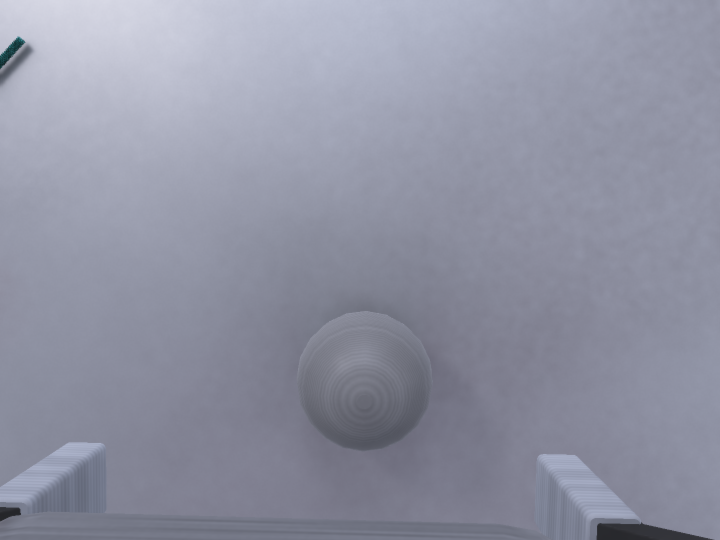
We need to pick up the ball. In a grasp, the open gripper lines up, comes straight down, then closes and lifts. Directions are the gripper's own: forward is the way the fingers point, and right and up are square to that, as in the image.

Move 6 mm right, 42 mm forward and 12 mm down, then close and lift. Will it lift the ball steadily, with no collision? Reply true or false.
false
